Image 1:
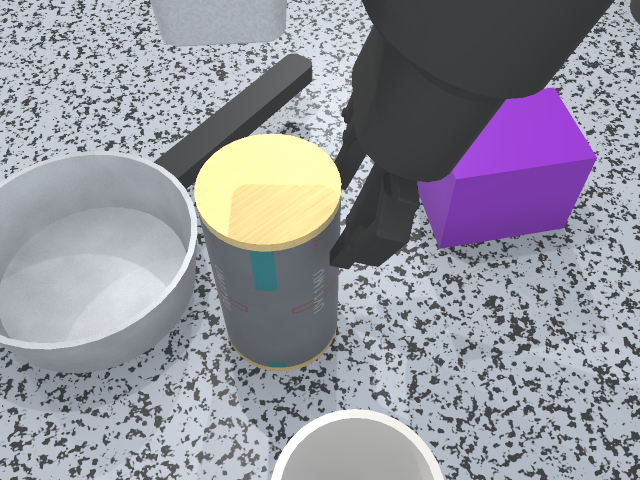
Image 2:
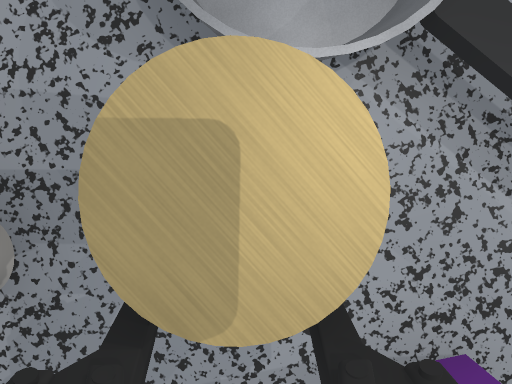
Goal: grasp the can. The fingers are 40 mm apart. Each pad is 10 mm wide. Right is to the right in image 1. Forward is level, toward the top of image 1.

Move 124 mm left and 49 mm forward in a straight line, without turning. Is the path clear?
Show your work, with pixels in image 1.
Path of the gripper's tip: (338, 219) to (98, 147)
Height above the table: 98 mm to 98 mm
After 1 mm, a finger hits the can at (325, 184).
Answer: No
